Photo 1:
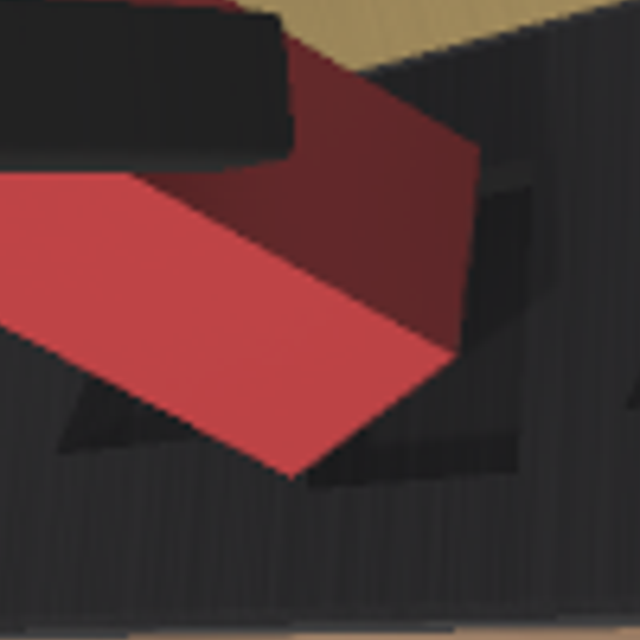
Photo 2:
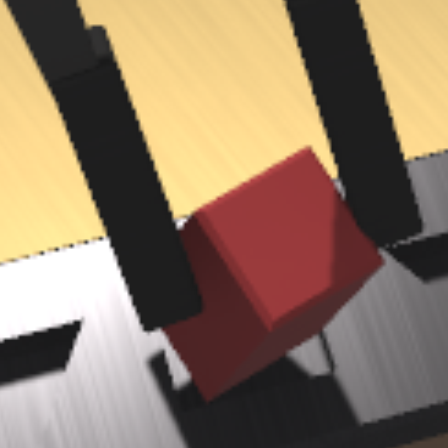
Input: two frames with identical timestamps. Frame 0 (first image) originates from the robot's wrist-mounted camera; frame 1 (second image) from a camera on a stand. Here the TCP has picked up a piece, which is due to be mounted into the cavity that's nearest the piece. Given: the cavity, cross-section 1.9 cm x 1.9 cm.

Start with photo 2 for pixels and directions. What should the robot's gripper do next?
Tilt the piece's rear end 14.7° to the left and 15.5° further from the camera, pivoting on its leading end. Twist it 20.1° clockwise, as seen from its rear end. Shift the piece 1.7 mm to the right. Then slide it straight in.
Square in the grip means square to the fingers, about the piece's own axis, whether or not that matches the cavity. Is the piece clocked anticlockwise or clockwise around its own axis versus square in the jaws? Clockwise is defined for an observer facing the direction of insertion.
anticlockwise
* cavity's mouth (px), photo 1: (417, 328)
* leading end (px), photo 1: (396, 317)
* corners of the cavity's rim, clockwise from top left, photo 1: (327, 200), (534, 157), (518, 472), (306, 490)
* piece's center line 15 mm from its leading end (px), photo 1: (191, 203)
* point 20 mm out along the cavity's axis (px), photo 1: (160, 266)
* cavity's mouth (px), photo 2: (239, 325)
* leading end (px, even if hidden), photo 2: (225, 313)
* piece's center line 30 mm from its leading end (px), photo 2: (288, 238)
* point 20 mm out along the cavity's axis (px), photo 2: (235, 236)
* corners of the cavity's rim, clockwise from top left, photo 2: (144, 281), (295, 242), (336, 370), (182, 411)
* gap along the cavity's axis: 3.3 mm
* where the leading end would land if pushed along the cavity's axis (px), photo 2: (225, 327)
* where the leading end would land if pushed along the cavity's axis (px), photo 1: (435, 327)
